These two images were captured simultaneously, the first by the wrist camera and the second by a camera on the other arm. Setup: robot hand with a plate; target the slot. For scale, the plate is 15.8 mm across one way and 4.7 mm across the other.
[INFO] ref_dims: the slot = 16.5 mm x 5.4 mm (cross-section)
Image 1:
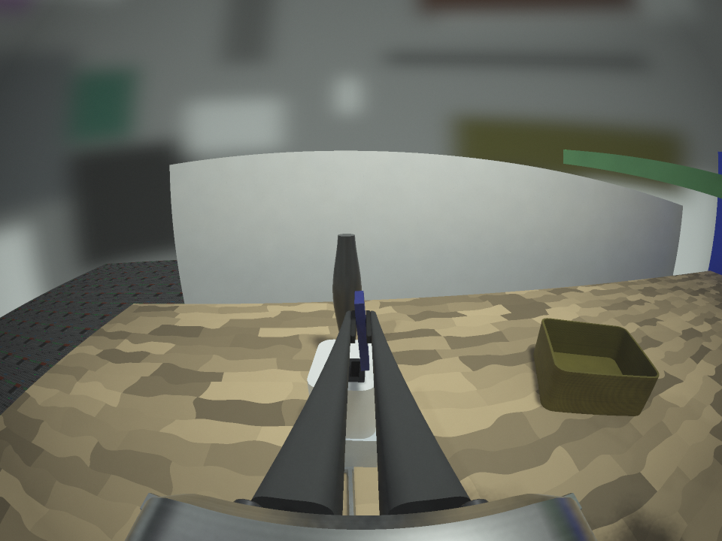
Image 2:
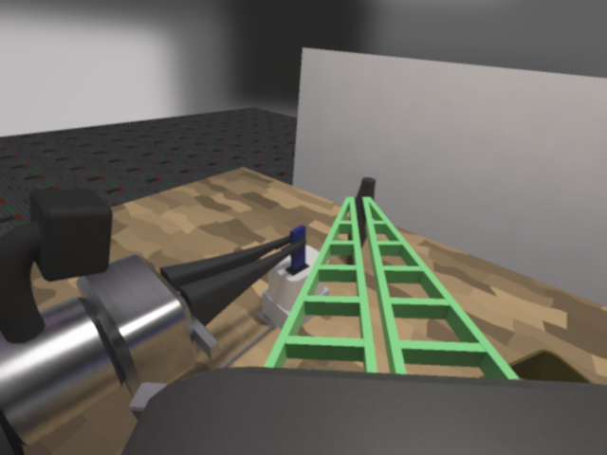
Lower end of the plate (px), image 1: [365, 362]
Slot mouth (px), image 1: [355, 368]
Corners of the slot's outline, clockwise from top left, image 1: [351, 361], [360, 361], [358, 377], [349, 376]
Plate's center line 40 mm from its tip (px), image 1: [359, 299]
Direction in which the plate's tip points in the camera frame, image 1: [0.08, 0.94, 0.32]
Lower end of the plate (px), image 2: [298, 265]
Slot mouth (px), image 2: [297, 267]
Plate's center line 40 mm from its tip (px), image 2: [297, 229]
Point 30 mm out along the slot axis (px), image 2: [299, 242]
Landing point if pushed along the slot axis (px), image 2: [297, 272]
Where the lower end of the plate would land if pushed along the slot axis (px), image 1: [365, 374]
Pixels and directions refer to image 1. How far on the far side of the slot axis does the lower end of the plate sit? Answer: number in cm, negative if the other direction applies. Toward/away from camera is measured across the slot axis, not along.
-0.60
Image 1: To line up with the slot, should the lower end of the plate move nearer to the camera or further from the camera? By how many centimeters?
Further, 0.60 cm
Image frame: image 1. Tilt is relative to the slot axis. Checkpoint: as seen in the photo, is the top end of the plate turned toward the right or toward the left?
left
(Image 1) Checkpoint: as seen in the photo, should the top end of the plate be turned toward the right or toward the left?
right
